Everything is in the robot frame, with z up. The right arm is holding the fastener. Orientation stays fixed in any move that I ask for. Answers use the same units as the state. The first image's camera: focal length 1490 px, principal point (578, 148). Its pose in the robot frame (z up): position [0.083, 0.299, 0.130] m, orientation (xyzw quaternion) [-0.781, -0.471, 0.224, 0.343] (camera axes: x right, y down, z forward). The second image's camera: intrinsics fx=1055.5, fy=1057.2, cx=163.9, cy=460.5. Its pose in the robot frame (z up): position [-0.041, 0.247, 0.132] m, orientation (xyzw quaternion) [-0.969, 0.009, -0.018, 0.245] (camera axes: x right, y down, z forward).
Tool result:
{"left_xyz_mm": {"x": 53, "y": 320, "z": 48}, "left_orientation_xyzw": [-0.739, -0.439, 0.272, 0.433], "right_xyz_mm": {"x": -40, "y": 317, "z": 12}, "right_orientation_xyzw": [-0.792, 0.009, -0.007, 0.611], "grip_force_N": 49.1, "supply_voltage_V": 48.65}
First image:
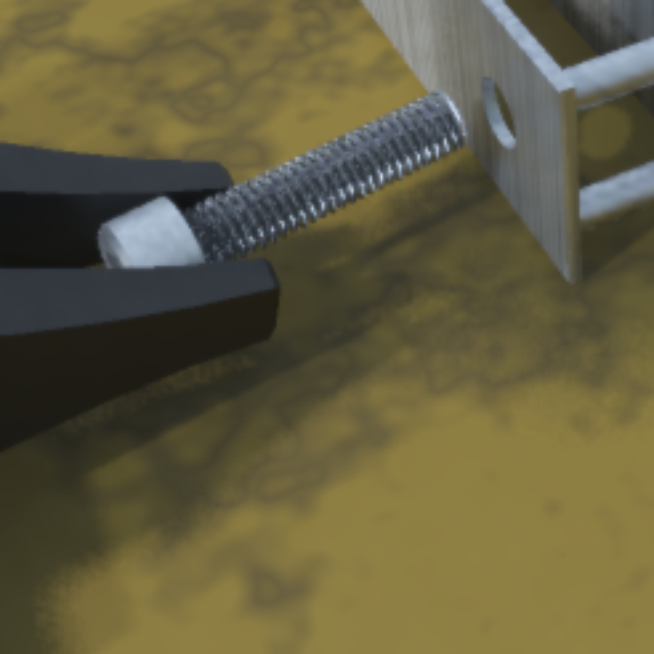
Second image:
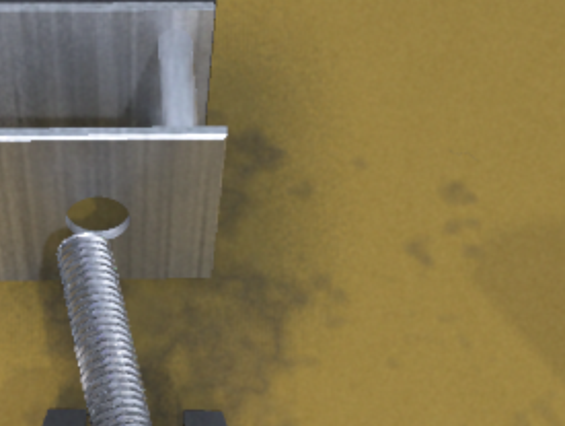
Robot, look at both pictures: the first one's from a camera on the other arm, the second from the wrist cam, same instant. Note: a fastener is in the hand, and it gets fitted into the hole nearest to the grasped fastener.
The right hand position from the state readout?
{"x": -40, "y": 317, "z": 12}
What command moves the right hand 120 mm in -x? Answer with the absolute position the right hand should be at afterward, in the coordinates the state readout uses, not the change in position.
{"x": -160, "y": 317, "z": 12}
